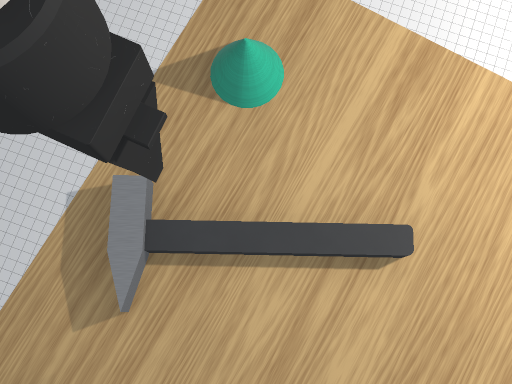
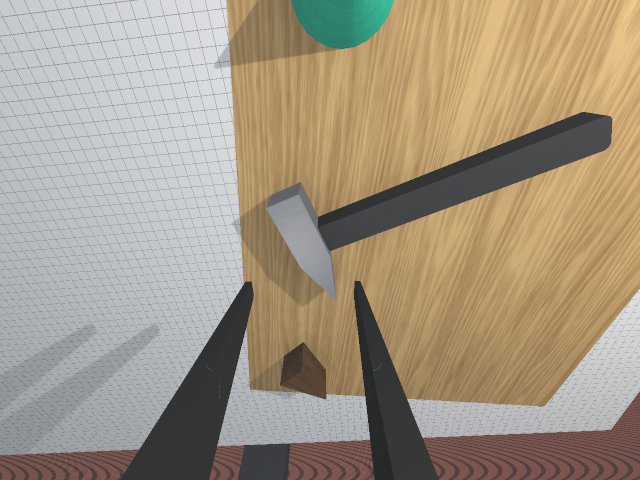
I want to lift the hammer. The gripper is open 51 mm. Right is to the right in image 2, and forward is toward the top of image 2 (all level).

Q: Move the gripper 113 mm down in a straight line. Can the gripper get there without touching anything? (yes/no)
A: no
